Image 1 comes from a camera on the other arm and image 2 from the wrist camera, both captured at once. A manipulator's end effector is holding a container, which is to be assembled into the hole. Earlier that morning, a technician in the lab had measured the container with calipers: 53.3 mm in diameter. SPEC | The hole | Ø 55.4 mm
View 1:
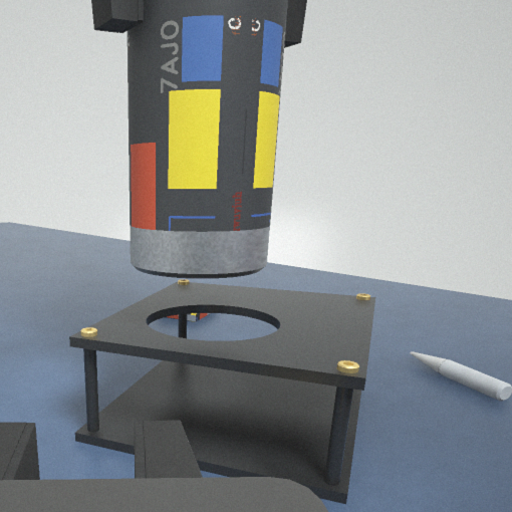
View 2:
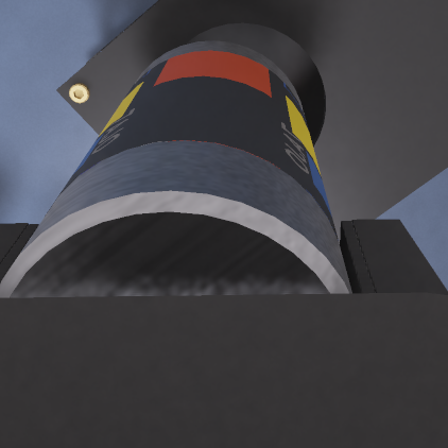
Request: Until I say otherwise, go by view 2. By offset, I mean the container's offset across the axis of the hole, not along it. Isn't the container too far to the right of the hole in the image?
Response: No
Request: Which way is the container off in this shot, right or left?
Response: It's off to the left.
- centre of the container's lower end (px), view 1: (197,266)
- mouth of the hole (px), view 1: (212,320)
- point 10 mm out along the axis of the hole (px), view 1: (213,297)
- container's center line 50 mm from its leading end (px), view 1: (201,128)
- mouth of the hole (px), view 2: (242,107)
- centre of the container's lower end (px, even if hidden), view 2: (214,129)
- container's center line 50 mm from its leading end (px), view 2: (203,198)
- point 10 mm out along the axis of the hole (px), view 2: (241,116)
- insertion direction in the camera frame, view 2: [-0.02, -0.33, 0.94]
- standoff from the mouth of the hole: 23 mm
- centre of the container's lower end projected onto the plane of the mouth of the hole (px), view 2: (218,107)
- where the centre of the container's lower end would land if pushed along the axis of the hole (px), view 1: (195,322)
